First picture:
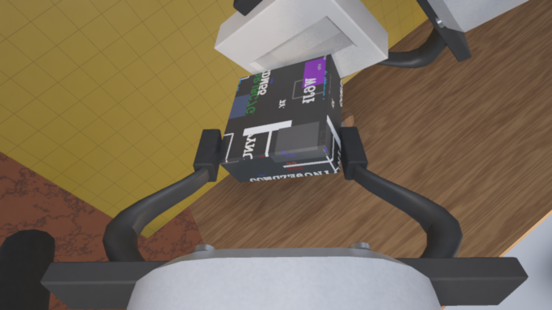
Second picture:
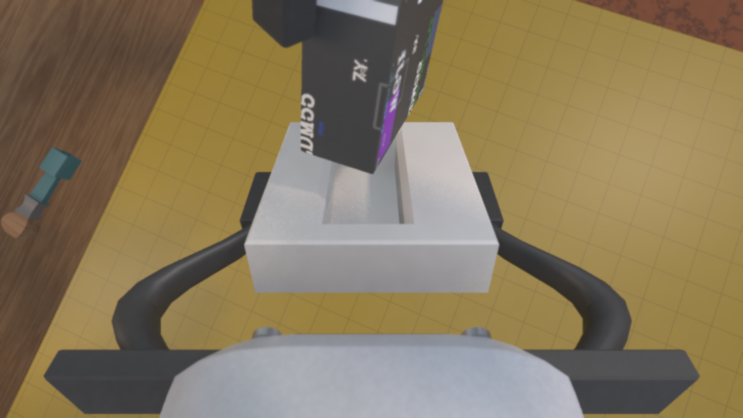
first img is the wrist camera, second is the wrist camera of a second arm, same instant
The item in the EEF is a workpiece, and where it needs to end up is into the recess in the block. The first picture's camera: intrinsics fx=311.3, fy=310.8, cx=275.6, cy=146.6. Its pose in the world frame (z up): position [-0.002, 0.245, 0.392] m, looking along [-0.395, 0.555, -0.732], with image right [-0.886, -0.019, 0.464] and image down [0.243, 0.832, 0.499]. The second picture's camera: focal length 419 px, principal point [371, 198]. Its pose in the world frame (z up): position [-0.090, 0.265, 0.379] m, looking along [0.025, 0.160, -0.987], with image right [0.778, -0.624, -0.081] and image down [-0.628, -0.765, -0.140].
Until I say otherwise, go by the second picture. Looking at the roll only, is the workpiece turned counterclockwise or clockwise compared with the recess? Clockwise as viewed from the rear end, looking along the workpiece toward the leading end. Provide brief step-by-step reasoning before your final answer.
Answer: Across its leading end, its midline runs from [341, 111] to [398, 128]
Matched to the recess, that would run from [338, 116] to [399, 123]
So it's rolled about 19° clockwise
=> Clockwise
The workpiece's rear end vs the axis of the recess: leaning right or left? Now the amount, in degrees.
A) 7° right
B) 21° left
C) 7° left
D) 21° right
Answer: A
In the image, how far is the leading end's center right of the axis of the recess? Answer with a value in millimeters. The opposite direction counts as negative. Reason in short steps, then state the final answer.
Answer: Leading end at [369, 119], recess at [364, 167]
Gap along the axis ≈ 13.3 mm
Pushed straight in, it lands at [369, 162]
Its miss has a component of 4.9 px right
Scale that way ≈ 3.51 px/mm
Offset = 4.9 / 3.51 = 1.4 mm
=> 1.4
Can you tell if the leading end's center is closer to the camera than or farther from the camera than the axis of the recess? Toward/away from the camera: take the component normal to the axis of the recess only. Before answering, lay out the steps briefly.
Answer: The second picture: leading end at [369, 119], recess at [364, 167]
The first picture: leading end at [290, 79], recess at [300, 56]
Let g be the gap along the axis, d the offset away from the second picture's camera, and s the offset to the right in the second picture
s ≈ 1.4 mm
In the second picture it looks 12.9 mm out along the axis: 0.86 g + 0.51 d = 12.9
In the first picture it looks -3.0 mm across the axis (right is positive): -0.67 d - 0.74 s = -3.0
Solving: g = 13.3 mm, d = 2.9 mm
=> Farther
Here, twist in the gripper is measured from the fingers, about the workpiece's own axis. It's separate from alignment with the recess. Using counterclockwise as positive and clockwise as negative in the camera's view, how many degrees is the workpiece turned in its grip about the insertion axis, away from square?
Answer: +24°
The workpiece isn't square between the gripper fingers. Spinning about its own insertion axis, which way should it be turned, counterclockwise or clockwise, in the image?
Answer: clockwise
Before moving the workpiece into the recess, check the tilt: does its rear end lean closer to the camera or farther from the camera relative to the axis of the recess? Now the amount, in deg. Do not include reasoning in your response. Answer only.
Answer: Closer, 7°
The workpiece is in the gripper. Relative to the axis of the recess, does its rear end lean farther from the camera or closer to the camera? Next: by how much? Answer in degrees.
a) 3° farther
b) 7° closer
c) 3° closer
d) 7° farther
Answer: b
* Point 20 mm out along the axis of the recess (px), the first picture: [295, 90]
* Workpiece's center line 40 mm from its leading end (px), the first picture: [279, 149]
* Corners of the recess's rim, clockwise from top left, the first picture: [254, 64], [325, 20], [352, 47], [280, 83]
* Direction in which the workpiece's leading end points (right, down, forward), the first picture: [0.14, -0.82, 0.55]
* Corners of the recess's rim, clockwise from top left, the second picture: [335, 131], [395, 131], [405, 218], [321, 218]
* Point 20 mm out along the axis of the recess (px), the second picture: [363, 100]
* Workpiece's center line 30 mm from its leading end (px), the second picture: [385, 3]
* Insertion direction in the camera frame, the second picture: [0.00, 0.82, 0.57]
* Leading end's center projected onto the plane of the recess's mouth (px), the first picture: [293, 57]
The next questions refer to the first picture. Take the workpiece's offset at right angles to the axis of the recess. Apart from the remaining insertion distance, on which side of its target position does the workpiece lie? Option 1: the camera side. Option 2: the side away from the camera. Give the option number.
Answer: 2
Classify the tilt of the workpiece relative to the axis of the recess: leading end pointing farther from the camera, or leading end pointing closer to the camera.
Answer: Farther
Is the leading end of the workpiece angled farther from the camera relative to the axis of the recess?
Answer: Yes
